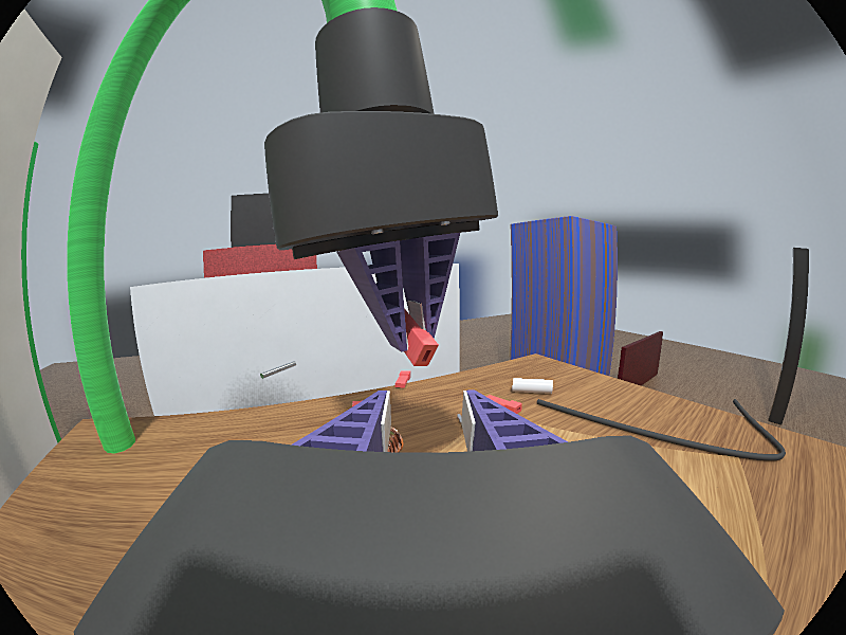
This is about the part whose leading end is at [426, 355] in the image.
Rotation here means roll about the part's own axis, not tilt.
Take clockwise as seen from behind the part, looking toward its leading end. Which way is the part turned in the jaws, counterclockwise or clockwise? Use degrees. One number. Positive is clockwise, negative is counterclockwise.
-21
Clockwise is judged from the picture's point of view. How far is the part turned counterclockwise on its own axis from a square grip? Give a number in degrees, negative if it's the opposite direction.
-21
